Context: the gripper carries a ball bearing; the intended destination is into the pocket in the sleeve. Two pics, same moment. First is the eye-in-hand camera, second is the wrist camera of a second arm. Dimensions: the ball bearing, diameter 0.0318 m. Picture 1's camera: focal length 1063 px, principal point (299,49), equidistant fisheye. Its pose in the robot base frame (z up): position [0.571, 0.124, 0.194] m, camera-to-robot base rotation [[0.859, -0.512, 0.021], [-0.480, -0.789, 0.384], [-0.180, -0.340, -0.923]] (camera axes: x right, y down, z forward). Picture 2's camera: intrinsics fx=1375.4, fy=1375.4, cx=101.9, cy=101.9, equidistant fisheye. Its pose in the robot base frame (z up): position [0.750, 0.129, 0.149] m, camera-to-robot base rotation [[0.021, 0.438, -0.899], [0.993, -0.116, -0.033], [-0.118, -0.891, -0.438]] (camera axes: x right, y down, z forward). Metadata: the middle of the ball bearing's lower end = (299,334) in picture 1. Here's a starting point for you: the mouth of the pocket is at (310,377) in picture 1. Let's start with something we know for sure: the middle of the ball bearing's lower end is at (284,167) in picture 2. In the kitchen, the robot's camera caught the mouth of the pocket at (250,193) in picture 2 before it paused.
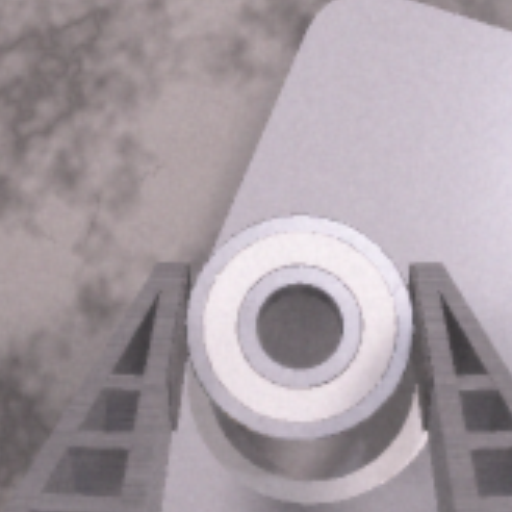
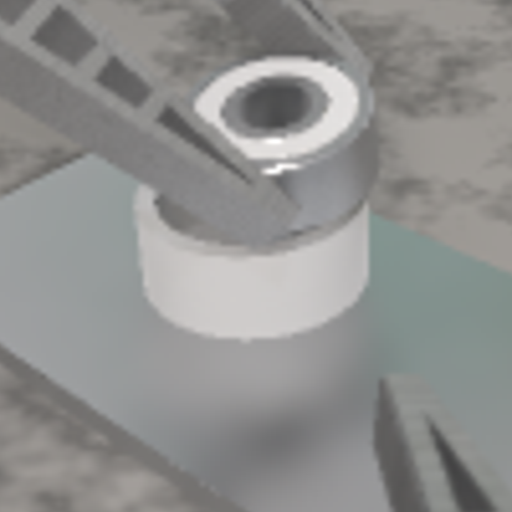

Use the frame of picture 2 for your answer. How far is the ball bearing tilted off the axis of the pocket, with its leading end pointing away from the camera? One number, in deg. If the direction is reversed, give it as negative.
9

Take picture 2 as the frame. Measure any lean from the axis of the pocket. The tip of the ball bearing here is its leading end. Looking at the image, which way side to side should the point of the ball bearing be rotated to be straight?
Left

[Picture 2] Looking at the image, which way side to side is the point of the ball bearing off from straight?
Right

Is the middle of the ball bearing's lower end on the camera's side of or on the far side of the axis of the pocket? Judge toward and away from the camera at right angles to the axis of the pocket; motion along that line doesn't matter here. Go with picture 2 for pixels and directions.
Camera's side
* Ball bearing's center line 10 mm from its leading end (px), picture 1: (299,328)
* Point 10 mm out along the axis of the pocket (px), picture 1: (298,374)
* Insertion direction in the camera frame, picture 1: [0.18, 0.34, 0.92]
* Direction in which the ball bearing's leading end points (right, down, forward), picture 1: [0.00, 0.35, 0.94]
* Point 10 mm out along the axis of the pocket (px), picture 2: (246,141)
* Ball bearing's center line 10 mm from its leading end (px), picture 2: (277,119)
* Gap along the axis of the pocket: 6 mm
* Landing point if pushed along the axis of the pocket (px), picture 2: (286,197)
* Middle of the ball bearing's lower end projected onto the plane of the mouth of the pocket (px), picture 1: (306,337)

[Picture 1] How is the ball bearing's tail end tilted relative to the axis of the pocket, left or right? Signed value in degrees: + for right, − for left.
10

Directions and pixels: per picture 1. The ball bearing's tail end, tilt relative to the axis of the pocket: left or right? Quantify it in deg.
Right, 10°
